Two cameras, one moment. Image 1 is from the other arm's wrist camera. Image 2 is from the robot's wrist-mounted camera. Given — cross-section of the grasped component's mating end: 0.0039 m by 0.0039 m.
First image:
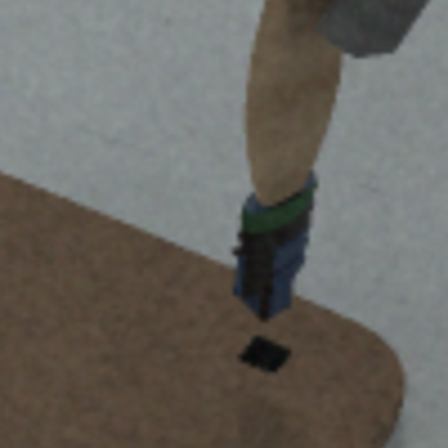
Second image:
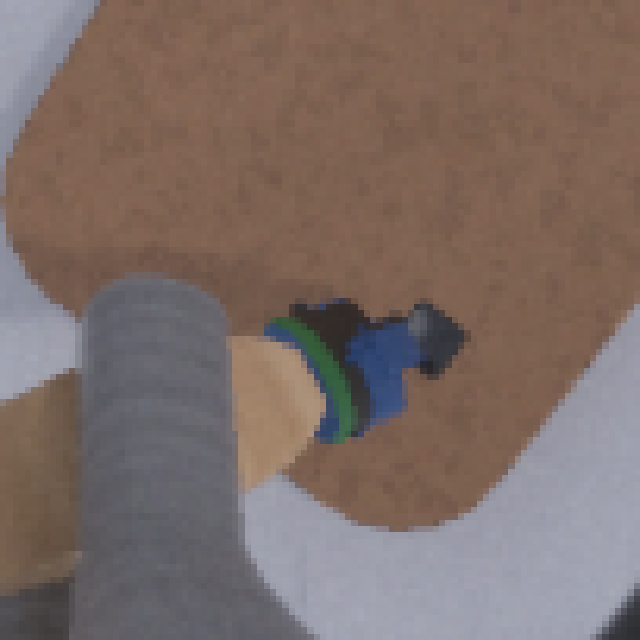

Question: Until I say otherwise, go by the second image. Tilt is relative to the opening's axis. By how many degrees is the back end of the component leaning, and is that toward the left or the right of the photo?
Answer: 9°, toward the left.
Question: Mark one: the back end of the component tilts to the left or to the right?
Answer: left
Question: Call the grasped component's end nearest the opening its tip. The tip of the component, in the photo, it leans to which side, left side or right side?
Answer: right
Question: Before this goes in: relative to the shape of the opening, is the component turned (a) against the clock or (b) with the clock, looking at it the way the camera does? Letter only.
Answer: b
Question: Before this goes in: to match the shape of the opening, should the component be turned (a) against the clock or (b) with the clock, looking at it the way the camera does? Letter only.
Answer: a
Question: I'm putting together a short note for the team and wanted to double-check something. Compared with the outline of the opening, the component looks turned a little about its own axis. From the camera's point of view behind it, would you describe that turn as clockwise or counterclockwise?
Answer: Clockwise
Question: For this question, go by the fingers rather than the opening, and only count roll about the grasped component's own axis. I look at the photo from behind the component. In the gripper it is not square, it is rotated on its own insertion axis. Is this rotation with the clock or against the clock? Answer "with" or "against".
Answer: with
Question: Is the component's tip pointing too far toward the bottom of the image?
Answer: Yes
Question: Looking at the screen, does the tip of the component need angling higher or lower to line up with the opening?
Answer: Higher
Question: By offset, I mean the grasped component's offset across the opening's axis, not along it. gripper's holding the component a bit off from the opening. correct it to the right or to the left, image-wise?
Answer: to the right
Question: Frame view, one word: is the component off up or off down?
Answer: up
